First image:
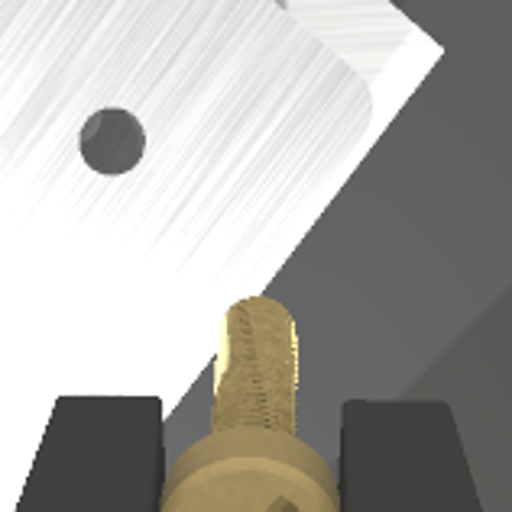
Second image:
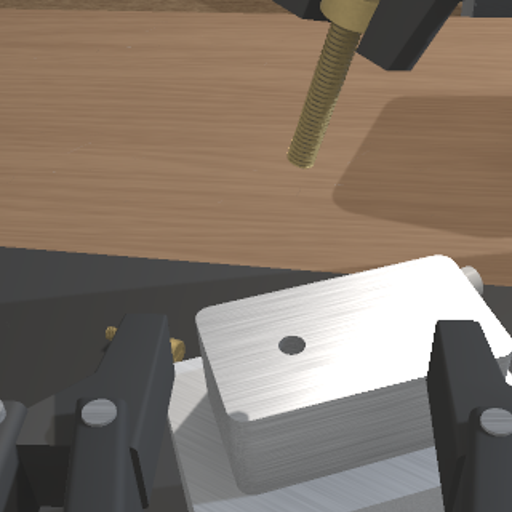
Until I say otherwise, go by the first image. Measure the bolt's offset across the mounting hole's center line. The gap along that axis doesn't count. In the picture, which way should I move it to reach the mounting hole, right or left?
left
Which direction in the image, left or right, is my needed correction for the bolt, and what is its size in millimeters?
Left, 1.9 mm
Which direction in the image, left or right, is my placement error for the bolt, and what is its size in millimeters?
Right, 1.9 mm
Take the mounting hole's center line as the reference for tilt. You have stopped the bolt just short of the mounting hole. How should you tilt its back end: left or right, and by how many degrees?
Right, 16.5°
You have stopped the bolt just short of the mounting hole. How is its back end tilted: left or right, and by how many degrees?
Left, 16.5°
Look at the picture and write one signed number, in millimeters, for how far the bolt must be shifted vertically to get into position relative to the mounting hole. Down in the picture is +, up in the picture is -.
-8.3 mm
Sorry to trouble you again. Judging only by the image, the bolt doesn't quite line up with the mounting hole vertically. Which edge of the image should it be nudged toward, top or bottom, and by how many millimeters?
Top, 8.3 mm
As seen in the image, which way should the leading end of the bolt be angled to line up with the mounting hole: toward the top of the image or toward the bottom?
bottom
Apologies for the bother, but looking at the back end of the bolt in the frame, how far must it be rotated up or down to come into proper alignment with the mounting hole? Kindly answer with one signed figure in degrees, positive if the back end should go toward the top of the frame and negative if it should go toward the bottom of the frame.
+8.0°
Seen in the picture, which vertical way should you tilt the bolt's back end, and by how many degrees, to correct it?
Up, 8.0°
